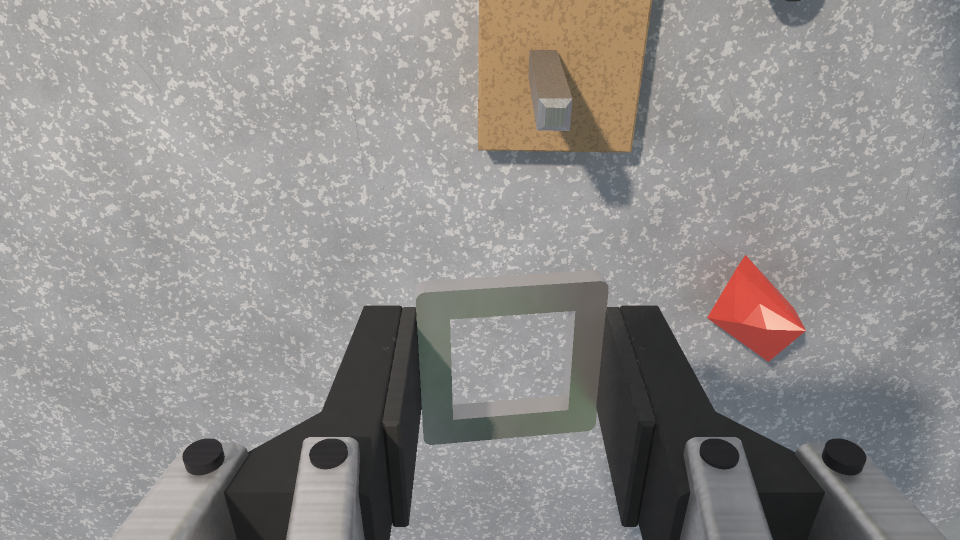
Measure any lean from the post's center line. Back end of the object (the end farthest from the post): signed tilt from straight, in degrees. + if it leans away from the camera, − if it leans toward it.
-3°
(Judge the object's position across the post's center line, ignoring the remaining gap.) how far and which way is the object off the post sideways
16.5 mm left
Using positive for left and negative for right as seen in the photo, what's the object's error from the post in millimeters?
+16.5 mm
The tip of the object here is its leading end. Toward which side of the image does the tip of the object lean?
Left
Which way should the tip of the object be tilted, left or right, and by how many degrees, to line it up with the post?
Right, 8 degrees
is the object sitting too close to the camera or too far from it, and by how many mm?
too far from the camera, 8.0 mm
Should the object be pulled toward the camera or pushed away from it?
pulled
